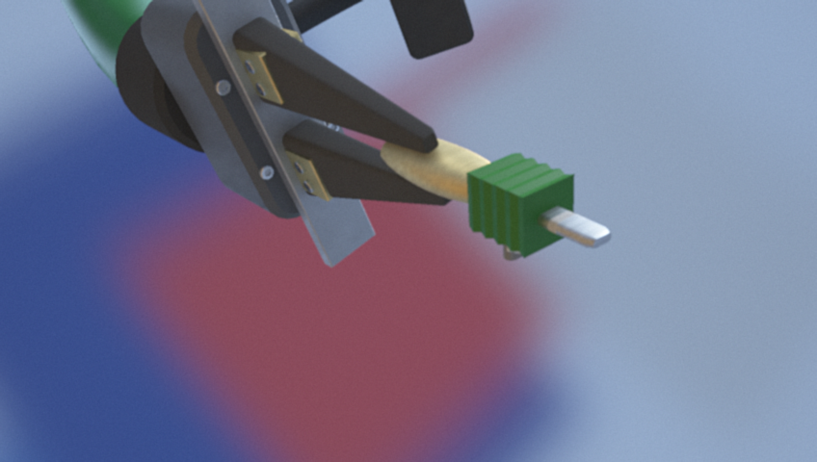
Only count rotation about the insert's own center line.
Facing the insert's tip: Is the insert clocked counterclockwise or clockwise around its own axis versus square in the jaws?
Clockwise
